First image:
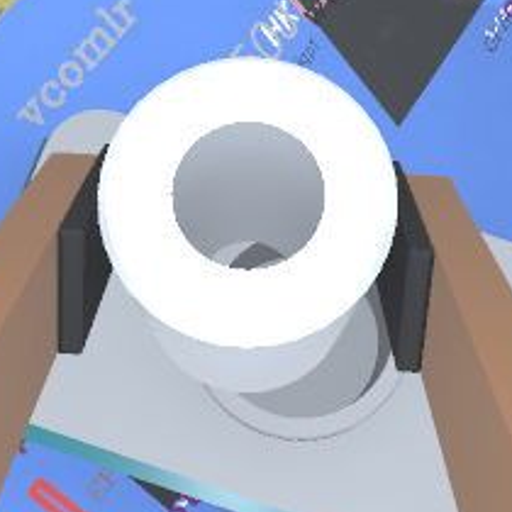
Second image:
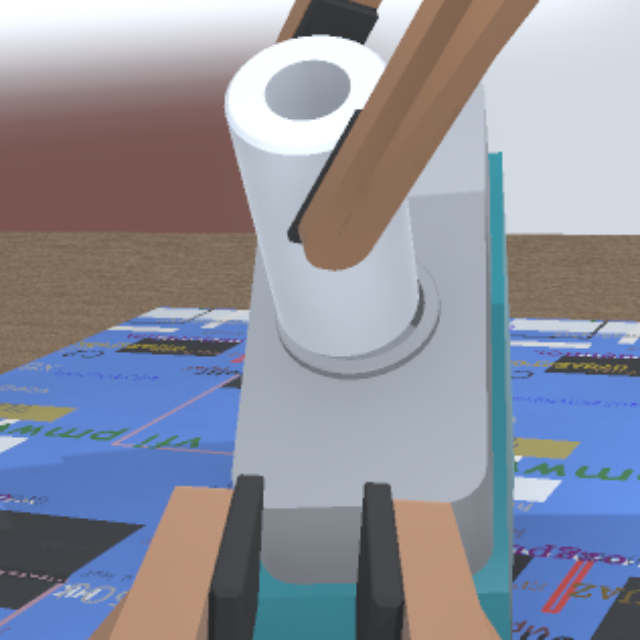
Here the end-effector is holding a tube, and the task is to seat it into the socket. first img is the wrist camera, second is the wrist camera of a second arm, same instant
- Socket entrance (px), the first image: (301, 322)
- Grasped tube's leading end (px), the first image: (248, 291)
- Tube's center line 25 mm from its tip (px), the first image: (248, 254)
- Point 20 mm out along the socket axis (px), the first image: (310, 300)
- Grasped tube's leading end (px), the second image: (347, 299)
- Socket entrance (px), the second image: (356, 306)
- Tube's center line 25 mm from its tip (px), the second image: (330, 207)
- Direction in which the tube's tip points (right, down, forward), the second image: [0.11, 0.52, 0.84]
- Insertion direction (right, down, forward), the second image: [0.12, 0.53, 0.84]
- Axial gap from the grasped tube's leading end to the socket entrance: 11.8 mm
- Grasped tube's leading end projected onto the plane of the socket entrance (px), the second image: (355, 338)
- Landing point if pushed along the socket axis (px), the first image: (247, 305)
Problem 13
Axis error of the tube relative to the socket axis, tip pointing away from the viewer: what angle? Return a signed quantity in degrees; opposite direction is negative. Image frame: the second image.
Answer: 0.4
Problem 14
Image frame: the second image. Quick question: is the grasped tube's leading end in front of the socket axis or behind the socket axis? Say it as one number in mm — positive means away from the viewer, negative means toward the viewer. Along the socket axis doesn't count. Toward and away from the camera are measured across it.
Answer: -8.3
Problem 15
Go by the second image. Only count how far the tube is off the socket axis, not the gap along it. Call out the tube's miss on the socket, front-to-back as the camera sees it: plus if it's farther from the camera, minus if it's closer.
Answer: -8.3 mm
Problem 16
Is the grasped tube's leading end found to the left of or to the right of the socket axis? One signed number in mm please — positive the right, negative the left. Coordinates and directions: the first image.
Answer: -8.1
